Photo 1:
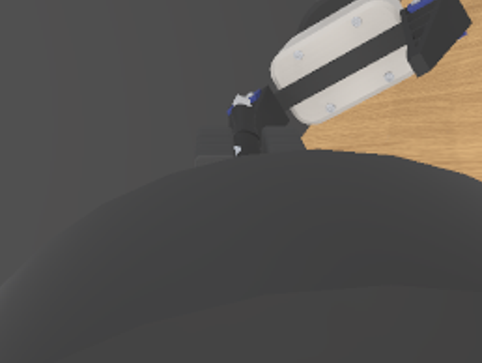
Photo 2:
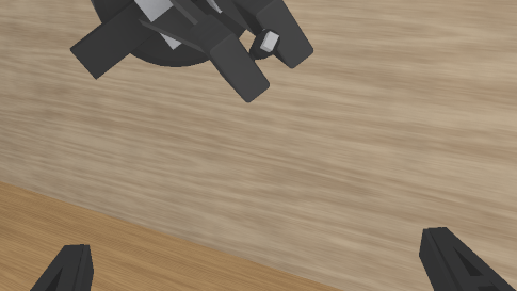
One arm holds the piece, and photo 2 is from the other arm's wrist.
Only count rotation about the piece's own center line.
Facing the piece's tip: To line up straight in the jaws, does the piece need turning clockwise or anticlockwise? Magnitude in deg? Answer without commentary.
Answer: clockwise, 26°

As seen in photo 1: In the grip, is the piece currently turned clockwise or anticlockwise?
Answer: clockwise

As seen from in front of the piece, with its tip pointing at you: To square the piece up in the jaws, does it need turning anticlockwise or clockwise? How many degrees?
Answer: clockwise, 26°

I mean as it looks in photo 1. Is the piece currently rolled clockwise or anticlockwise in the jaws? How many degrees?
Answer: clockwise, 26°

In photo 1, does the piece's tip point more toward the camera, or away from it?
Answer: away
